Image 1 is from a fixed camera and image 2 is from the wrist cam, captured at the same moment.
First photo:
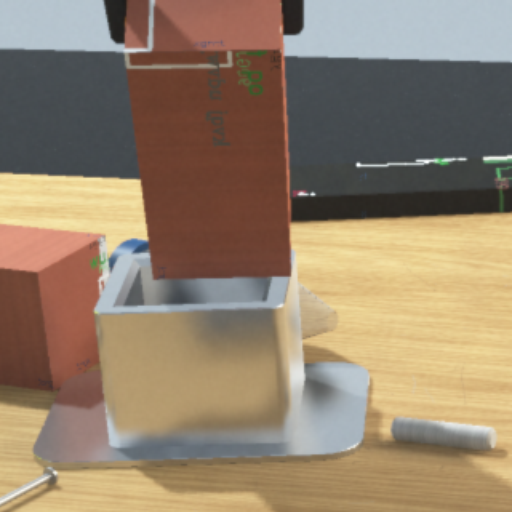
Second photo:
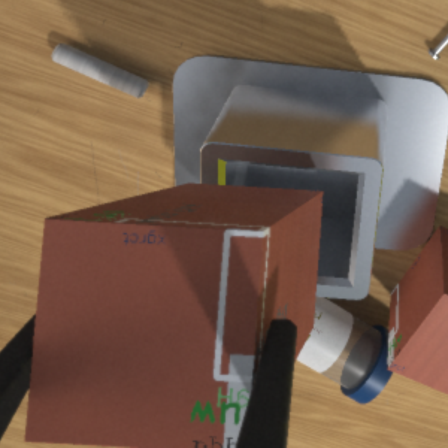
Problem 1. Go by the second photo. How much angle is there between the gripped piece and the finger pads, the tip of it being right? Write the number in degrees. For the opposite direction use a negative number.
+2

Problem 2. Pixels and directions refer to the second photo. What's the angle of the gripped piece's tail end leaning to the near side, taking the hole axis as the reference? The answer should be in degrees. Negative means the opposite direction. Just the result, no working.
+26

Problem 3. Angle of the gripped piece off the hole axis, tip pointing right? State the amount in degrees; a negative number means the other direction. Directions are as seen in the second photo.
+9

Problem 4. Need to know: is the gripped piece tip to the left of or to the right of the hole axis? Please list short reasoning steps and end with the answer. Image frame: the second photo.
Tip at (251, 254), hole at (288, 226)
Gap along the axis ≈ 15.2 mm
Pushed straight in, it lands at (261, 224)
Its miss has a component of 27.1 px left
Scale that way ≈ 3.13 px/mm
Offset = 27.1 / 3.13 = 8.7 mm
=> Left

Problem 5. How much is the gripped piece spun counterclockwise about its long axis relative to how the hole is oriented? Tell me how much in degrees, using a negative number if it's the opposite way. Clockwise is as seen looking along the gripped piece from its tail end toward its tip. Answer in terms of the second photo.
+3

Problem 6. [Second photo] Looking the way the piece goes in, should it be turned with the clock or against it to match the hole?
With it
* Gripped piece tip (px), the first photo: (222, 229)
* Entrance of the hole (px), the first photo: (197, 279)
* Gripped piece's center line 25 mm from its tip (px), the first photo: (217, 166)
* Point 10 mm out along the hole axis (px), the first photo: (194, 247)
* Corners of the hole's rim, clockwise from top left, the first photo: (139, 260), (271, 255), (260, 299), (120, 304)
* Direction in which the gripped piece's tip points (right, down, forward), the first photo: [-0.02, 0.56, 0.83]
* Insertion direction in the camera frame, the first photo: [0.04, 0.88, 0.47]
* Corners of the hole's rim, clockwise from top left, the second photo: (224, 164), (358, 177), (347, 282), (223, 271)
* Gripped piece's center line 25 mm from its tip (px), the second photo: (229, 271)
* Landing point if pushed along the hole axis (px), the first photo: (227, 277)

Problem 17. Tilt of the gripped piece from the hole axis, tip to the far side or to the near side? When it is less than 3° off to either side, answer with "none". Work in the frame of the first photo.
Far side
